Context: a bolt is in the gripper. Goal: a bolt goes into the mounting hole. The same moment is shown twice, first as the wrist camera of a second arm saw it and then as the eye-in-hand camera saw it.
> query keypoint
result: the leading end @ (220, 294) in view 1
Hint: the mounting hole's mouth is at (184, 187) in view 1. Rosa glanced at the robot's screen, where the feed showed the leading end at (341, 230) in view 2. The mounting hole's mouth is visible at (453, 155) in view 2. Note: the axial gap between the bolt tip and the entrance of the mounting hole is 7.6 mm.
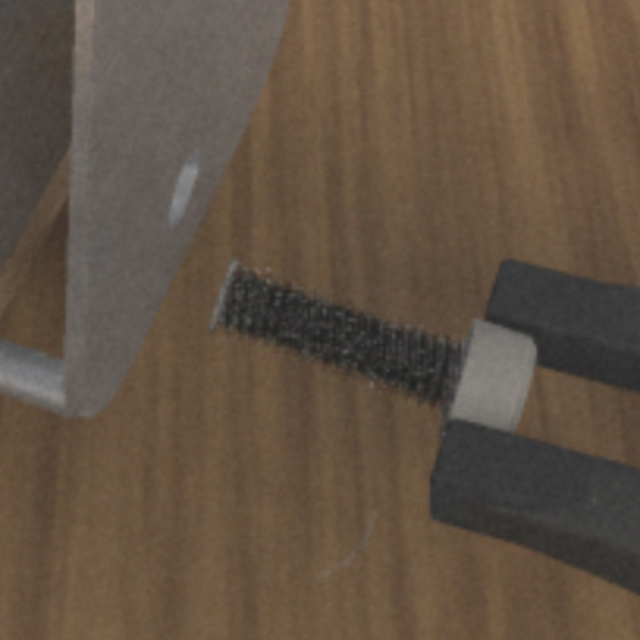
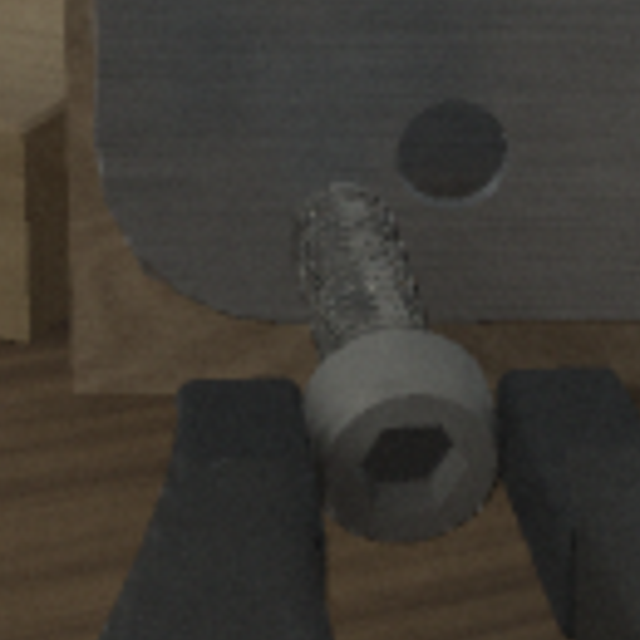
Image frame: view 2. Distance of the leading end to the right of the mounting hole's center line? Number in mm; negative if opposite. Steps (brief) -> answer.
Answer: Leading end at (341, 230), mounting hole at (453, 155)
Gap along the axis ≈ 7.6 mm
Pushed straight in, it lands at (333, 193)
Its miss has a component of 125.2 px to the left
Scale that way ≈ 13.13 px/mm
Offset = 125.2 / 13.13 = 9.5 mm
=> -9.5

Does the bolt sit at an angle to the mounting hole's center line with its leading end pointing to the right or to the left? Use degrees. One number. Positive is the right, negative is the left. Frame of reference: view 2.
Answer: -2

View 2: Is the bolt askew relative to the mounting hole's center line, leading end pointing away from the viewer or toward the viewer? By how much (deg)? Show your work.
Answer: Leading end at (341, 230)
30 mm back along its center line: (405, 451)
If it were straight, that would be at (378, 408)
The difference has a component of 50.1 px away from the viewer
At about 14.37 px/mm, that's 50.1 / 14.37 = 3.5 mm
Its back end leans asin(3.5 / 30) = 7° that way, so its leading end points toward the viewer
=> Toward, 7°
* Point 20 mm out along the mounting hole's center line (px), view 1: (365, 247)
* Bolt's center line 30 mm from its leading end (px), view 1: (500, 393)
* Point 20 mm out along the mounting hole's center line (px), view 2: (488, 254)
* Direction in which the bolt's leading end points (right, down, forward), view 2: [-0.15, -0.49, 0.86]
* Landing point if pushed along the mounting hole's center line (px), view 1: (151, 270)
